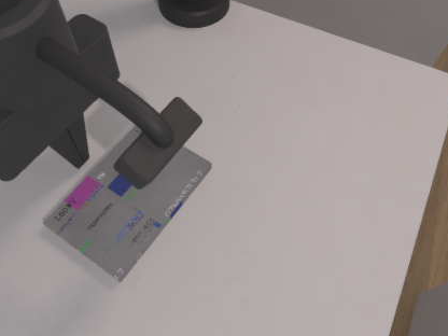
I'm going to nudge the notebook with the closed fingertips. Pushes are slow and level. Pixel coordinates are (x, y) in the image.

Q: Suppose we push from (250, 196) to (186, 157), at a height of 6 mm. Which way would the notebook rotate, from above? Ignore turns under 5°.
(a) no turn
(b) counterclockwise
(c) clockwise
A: b
